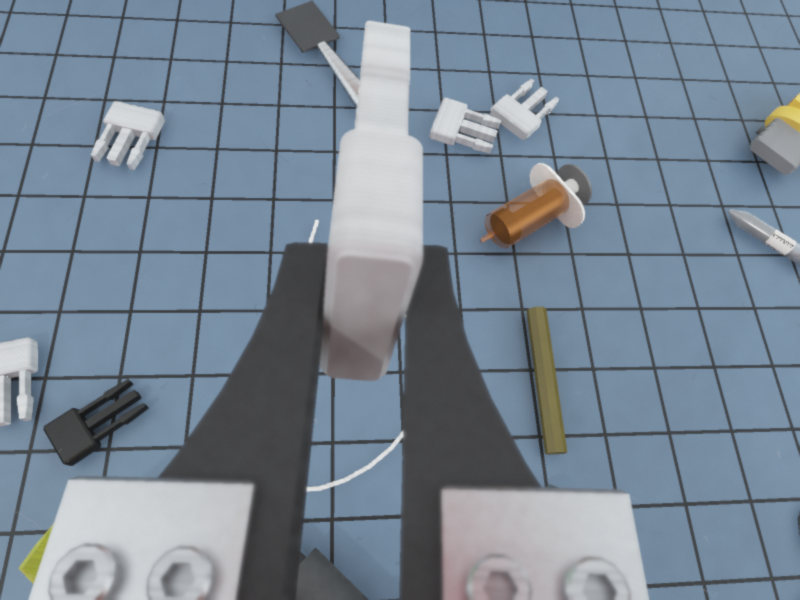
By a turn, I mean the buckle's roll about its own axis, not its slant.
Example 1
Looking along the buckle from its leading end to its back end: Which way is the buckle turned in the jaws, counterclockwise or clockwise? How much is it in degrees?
counterclockwise, 9°
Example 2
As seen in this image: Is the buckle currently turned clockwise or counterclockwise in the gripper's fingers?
clockwise
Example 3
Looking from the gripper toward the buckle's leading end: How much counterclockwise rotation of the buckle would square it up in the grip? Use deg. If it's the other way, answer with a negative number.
9
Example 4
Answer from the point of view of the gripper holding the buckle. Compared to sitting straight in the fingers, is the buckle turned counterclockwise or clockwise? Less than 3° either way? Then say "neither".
clockwise
